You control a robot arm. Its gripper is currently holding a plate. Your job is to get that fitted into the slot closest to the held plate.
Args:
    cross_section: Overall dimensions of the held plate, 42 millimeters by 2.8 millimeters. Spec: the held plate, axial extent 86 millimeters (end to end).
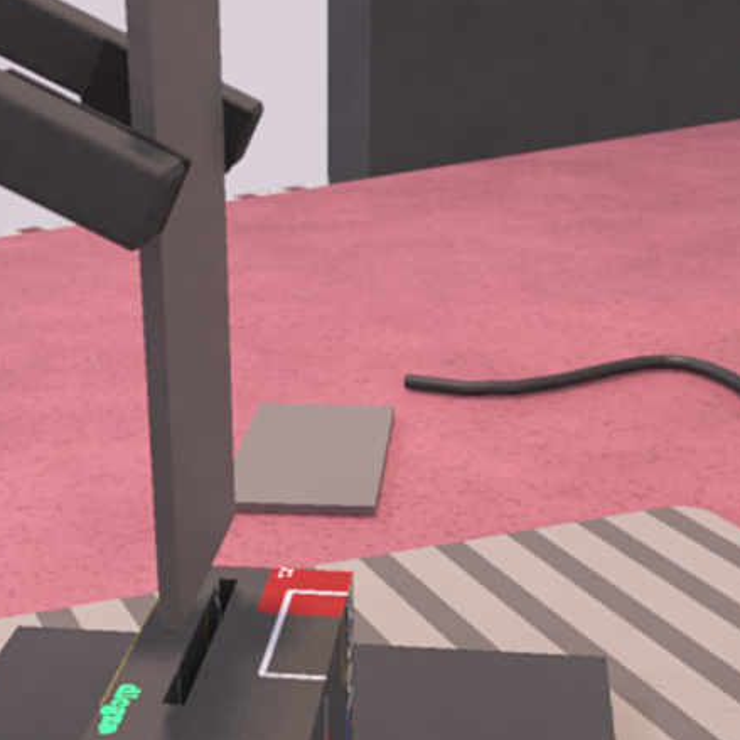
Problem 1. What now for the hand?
It's lined up and straight, so slide it straight in.
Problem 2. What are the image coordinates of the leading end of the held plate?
[201, 569]
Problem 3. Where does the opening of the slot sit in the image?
[203, 636]
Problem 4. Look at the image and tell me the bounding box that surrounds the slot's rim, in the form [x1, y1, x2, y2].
[161, 578, 238, 705]
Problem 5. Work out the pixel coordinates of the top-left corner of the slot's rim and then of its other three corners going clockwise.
[218, 578], [238, 579], [184, 705], [161, 703]
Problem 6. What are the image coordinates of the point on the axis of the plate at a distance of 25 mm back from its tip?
[194, 405]
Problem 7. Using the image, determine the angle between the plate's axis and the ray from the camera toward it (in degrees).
66
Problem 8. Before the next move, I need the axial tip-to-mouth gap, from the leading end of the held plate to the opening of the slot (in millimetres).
11
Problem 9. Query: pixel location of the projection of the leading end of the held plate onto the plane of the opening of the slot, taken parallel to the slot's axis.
[204, 636]
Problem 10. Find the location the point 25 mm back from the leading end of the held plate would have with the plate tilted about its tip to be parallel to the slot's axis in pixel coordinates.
[194, 405]
